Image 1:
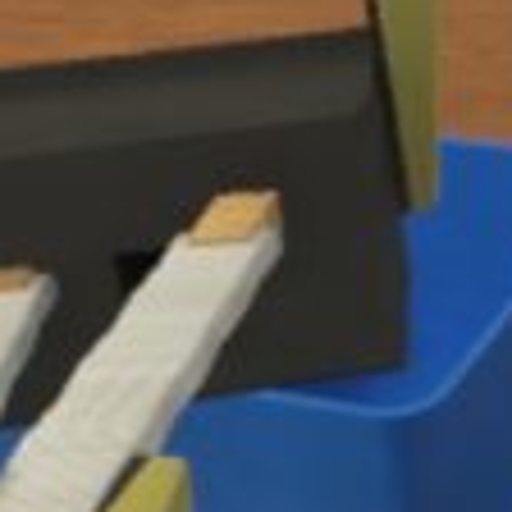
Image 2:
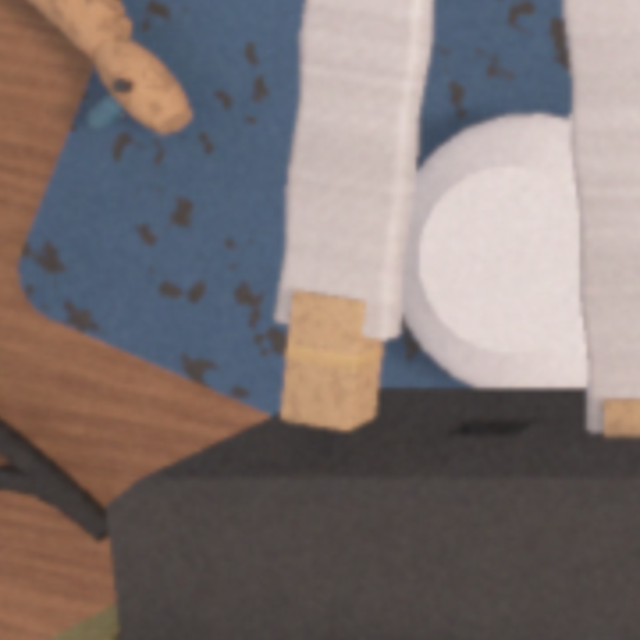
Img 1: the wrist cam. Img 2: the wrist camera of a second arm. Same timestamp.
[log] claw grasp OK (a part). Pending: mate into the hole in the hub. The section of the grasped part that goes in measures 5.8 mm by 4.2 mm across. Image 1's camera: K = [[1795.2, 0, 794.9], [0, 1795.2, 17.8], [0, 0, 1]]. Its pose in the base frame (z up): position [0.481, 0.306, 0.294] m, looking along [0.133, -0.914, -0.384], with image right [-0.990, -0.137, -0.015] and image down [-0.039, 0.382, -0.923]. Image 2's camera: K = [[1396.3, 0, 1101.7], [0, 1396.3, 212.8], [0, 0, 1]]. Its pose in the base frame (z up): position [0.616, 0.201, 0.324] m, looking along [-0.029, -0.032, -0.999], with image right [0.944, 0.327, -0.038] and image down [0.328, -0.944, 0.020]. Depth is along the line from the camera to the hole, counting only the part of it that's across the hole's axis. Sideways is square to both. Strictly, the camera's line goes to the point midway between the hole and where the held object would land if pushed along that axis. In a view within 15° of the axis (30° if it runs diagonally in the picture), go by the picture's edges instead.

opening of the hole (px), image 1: (152, 274)
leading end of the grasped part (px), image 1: (251, 212)
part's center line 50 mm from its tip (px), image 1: (64, 486)
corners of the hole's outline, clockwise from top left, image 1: (113, 255), (182, 246), (190, 292), (122, 302)
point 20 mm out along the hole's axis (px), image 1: (118, 363)
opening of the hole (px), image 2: (488, 427)
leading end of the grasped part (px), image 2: (328, 418)
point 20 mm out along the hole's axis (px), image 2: (473, 204)
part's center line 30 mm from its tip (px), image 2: (363, 66)
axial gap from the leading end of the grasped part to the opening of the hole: 2.6 mm
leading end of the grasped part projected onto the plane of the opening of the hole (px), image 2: (330, 448)
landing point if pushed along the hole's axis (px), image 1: (253, 203)

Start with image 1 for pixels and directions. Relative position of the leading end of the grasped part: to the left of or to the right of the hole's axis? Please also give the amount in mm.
right, 7.2 mm

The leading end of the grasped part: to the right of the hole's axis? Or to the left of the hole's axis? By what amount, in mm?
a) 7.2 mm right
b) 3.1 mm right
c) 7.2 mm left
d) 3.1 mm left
a

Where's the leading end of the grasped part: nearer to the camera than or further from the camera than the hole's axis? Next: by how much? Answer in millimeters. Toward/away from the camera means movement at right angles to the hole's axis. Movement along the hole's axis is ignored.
nearer, 10.0 mm

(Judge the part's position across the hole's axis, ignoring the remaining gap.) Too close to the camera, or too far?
Too close.

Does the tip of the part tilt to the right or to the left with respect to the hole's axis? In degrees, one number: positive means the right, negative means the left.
9

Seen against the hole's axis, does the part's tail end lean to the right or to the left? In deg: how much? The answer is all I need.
left, 9°

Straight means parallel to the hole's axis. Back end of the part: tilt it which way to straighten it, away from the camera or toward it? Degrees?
Toward the camera, 5°

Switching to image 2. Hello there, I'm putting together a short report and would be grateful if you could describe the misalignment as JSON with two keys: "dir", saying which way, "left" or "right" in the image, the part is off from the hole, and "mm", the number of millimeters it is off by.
{"dir": "left", "mm": 12.3}

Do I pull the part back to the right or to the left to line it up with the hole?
right
